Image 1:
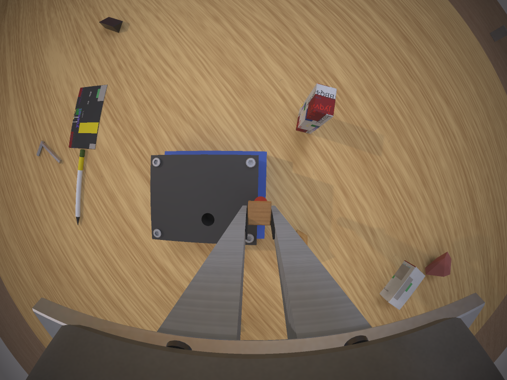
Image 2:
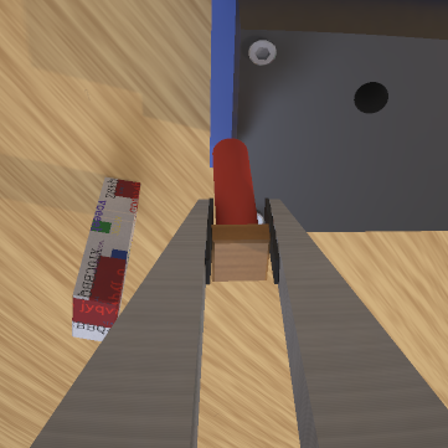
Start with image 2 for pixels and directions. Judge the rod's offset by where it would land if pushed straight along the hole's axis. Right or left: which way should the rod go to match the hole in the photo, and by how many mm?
Right, 39.8 mm
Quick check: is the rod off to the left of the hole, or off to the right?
It's off to the left.
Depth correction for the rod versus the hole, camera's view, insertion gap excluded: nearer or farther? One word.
nearer
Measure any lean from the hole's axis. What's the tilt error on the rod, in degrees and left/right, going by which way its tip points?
2° left
